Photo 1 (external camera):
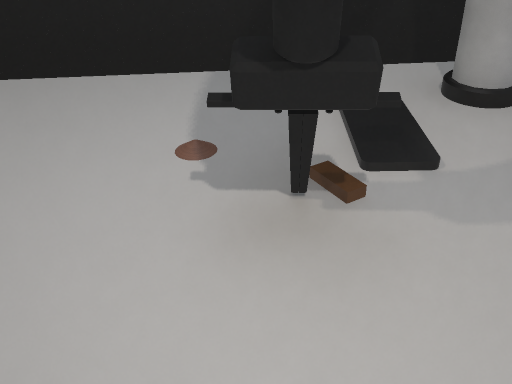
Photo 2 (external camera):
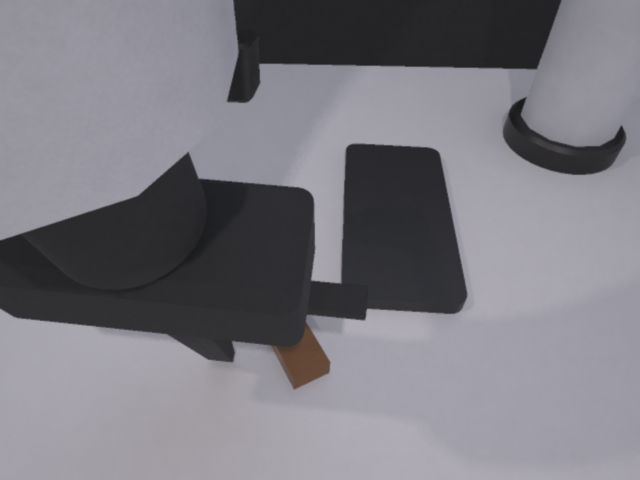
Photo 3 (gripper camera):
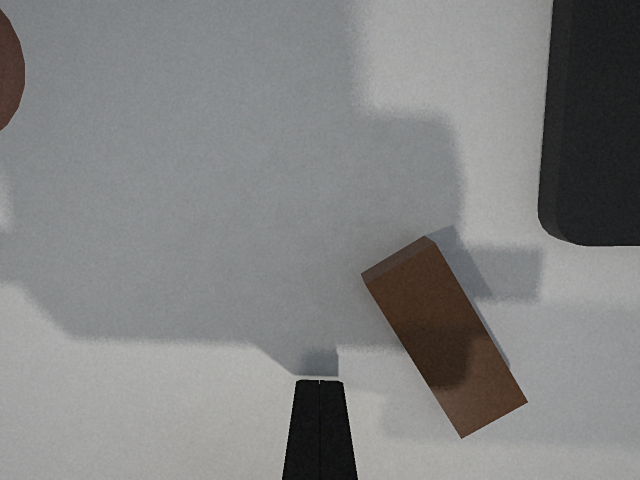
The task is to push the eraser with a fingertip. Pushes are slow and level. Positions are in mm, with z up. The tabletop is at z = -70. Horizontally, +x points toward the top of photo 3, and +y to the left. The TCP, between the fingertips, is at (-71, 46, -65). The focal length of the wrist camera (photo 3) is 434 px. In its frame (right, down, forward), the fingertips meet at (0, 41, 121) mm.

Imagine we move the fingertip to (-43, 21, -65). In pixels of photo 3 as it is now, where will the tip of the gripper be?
(413, 289)

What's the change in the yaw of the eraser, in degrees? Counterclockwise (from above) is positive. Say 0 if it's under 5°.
-31

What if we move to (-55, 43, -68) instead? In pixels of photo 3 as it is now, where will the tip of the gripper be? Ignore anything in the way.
(330, 327)

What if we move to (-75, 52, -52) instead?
(297, 430)
